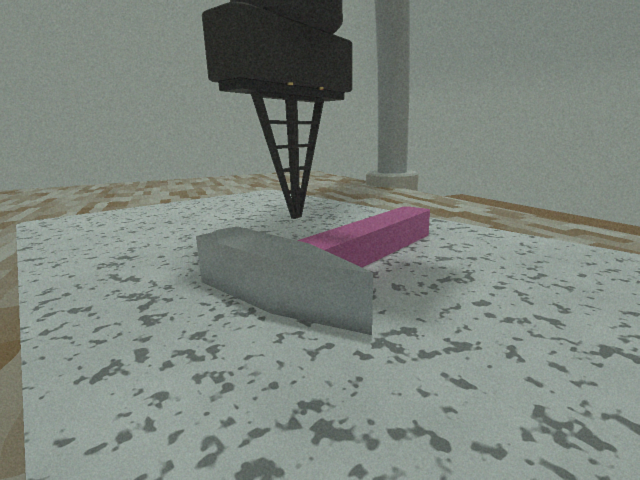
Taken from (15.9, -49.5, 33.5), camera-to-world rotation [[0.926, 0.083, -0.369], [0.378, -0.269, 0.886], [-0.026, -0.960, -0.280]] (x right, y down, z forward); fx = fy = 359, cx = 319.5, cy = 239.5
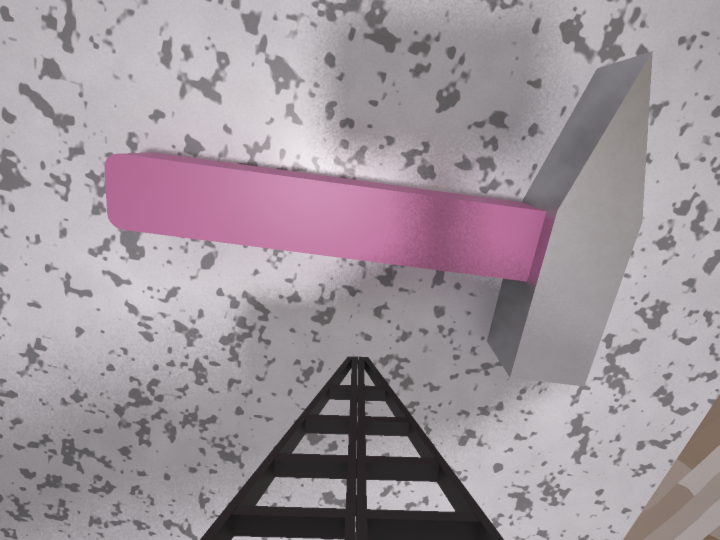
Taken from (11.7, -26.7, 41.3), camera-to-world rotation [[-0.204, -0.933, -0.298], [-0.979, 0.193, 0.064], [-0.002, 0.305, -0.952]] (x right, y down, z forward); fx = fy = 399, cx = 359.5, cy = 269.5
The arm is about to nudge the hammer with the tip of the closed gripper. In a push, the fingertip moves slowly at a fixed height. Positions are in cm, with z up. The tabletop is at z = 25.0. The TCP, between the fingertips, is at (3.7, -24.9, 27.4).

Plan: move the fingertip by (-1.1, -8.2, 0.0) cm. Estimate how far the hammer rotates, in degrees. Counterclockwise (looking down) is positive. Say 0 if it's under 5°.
26
